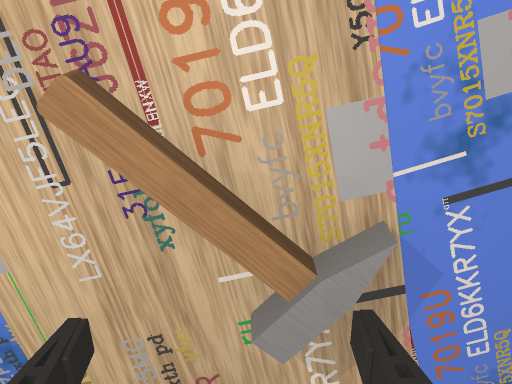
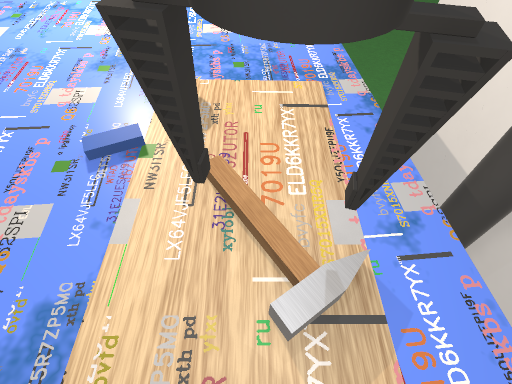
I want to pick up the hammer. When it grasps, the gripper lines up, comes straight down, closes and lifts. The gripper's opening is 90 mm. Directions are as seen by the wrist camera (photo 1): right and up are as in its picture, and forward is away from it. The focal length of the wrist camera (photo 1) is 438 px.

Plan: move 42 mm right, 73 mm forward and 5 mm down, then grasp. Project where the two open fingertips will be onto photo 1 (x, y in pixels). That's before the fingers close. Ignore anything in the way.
(227, 297) and (402, 292)

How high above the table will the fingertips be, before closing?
14 mm

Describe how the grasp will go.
It's held firmly, and lifts cleanly.

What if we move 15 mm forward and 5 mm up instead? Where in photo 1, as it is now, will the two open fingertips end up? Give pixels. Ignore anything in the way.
(107, 307) and (342, 301)

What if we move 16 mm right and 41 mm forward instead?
(163, 303) and (367, 298)

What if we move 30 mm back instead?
(52, 369) and (373, 359)

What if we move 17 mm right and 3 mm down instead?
(140, 343) and (398, 335)

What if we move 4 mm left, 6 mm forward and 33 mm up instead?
(87, 236) and (336, 230)
